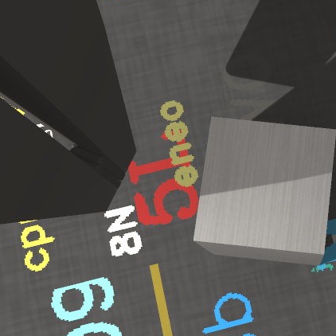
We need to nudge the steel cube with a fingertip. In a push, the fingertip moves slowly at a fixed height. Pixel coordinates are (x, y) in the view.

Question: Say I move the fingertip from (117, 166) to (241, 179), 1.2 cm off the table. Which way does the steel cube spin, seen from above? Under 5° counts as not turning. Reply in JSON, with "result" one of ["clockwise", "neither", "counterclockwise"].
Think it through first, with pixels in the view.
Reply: In the view, it goes mostly right.
The center of mass is at (269, 197). Projected to the push's height, it's at (271, 202).
The push's line passes above the center of mass.
Pushing right, above the center of mass, turns it clockwise.
Answer: {"result": "clockwise"}
